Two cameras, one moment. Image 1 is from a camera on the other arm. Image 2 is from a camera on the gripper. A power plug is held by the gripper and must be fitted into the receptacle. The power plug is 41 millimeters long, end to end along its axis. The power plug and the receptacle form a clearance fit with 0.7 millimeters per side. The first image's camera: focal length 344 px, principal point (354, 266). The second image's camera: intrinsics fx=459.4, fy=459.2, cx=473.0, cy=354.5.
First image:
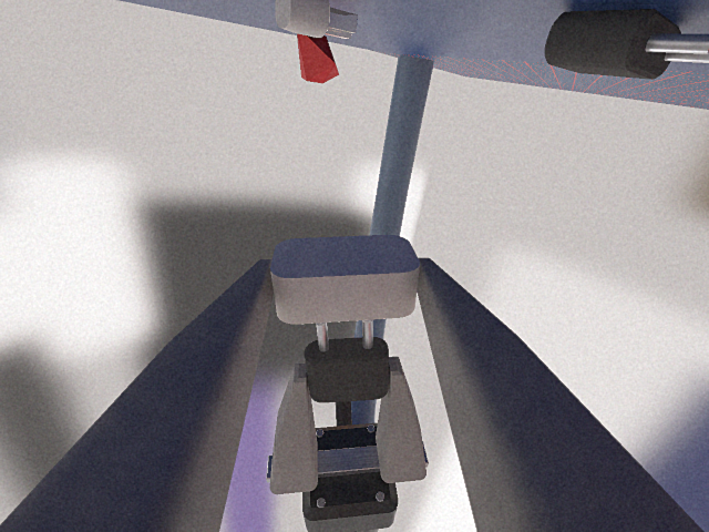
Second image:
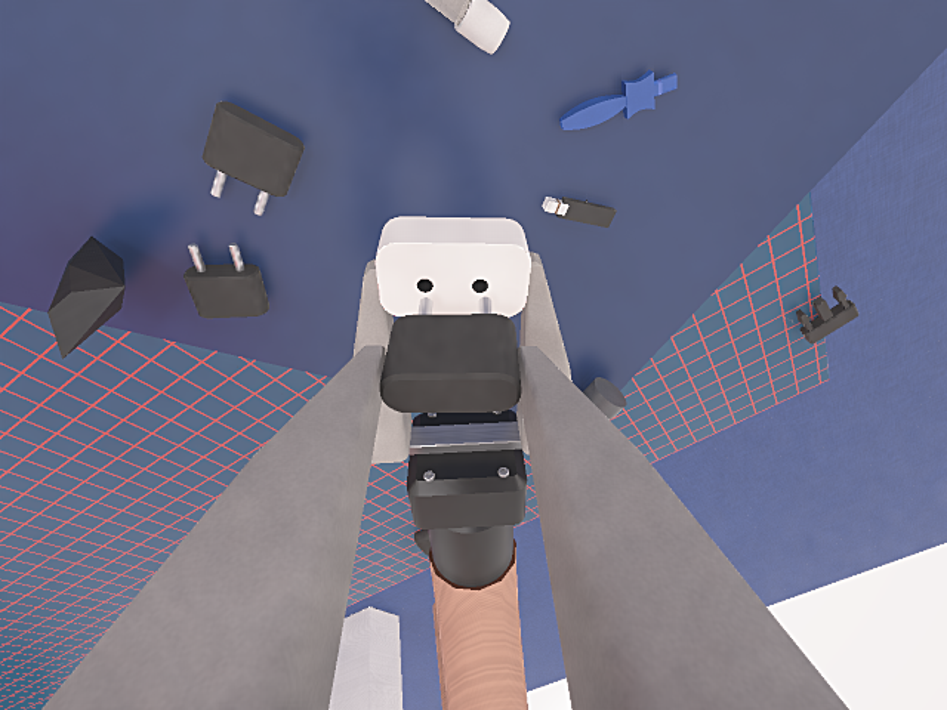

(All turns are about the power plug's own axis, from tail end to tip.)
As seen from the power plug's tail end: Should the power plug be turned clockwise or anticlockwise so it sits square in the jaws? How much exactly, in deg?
Clockwise, 3 degrees
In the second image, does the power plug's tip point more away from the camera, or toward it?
Away
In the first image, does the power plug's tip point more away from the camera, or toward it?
Toward
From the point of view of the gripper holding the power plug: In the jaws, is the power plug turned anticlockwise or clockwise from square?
Anticlockwise
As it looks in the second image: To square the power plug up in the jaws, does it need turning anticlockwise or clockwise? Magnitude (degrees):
Clockwise, 3 degrees
